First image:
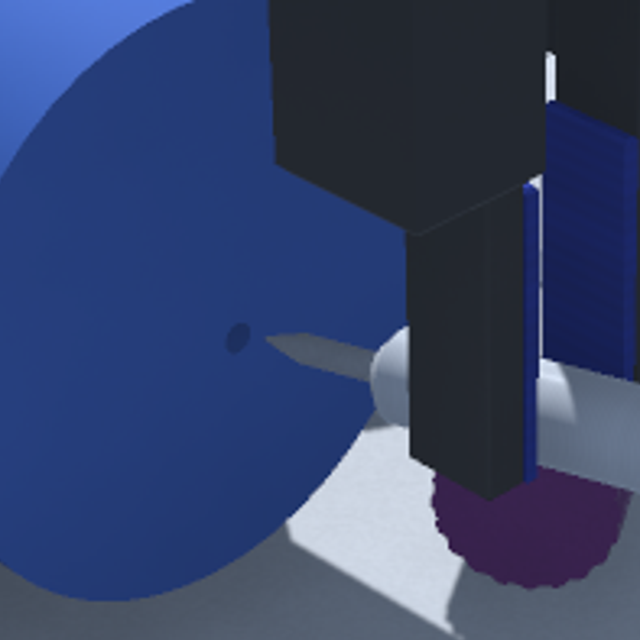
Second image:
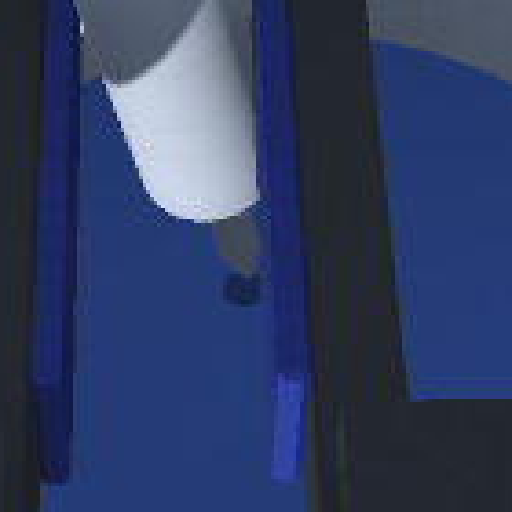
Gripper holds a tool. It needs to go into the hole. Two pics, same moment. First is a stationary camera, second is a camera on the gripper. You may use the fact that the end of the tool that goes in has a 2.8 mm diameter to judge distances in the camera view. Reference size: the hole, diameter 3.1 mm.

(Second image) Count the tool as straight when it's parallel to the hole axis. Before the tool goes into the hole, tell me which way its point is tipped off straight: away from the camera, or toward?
Away
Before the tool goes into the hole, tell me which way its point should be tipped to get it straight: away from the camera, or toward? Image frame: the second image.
Toward
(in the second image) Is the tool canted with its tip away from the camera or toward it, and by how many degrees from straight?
Tip away from the camera, 6°
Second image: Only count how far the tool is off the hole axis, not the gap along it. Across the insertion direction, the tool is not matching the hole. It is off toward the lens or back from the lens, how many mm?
Toward the lens, 2 mm.
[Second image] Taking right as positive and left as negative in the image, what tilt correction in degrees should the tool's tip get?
-10°
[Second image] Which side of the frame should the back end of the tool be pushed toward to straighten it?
Right
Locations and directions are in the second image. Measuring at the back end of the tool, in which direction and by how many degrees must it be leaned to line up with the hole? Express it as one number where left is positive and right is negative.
-10°
